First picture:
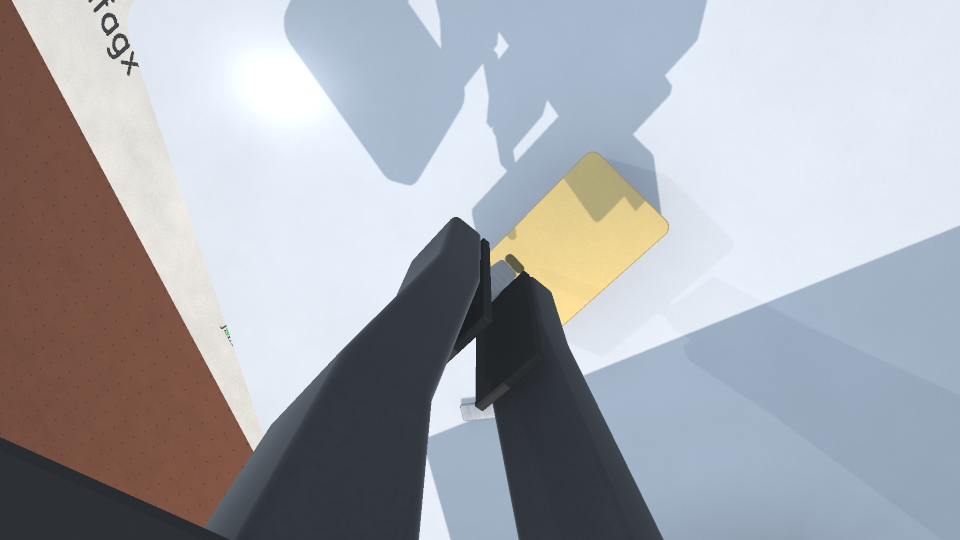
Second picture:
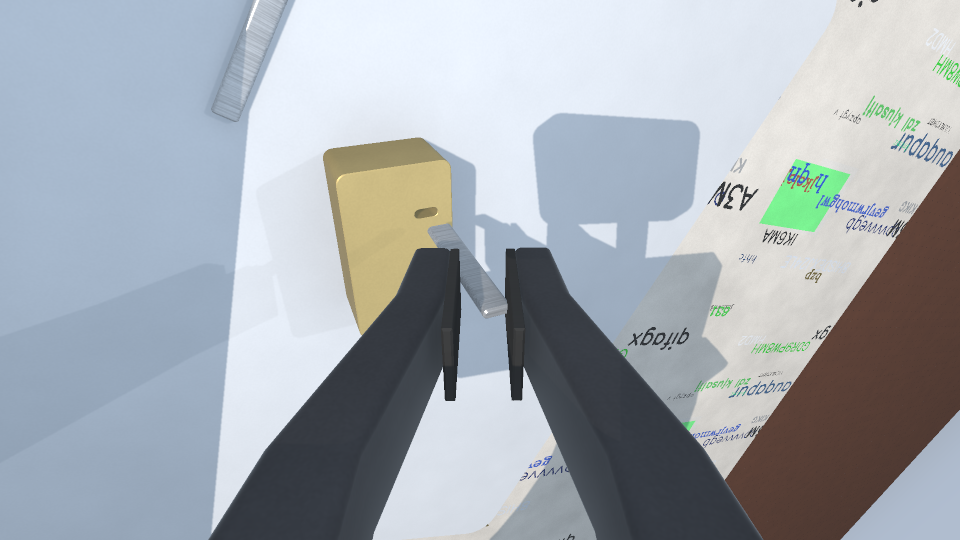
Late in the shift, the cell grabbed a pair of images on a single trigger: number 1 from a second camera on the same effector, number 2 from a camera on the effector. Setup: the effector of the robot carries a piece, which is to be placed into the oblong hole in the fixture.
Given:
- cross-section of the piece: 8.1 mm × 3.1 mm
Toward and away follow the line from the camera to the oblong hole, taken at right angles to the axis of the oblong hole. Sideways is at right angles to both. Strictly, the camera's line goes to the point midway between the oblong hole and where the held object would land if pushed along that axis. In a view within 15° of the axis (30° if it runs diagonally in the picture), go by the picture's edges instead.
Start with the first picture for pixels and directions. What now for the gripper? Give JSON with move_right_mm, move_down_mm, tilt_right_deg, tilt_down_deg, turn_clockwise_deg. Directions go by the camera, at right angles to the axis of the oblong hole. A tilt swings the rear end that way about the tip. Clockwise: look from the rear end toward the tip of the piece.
{"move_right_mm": 0.1, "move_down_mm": 0.0, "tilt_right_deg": -2, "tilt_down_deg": 1, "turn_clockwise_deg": 0}
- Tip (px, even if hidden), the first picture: (507, 269)
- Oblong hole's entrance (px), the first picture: (514, 263)
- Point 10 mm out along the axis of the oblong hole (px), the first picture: (509, 268)
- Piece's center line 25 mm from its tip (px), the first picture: (492, 281)
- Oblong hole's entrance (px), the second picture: (426, 213)
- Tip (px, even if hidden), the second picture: (438, 228)
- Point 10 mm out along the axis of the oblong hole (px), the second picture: (436, 225)
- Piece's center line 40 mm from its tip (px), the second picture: (488, 298)
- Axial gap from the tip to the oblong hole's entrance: 12.5 mm
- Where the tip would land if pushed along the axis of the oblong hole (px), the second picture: (426, 212)
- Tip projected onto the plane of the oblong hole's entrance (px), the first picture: (514, 263)
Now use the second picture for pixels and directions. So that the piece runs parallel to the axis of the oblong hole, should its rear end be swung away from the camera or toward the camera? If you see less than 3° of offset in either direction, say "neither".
neither
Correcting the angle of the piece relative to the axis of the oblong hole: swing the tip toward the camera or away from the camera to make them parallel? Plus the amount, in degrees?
Away, 1°
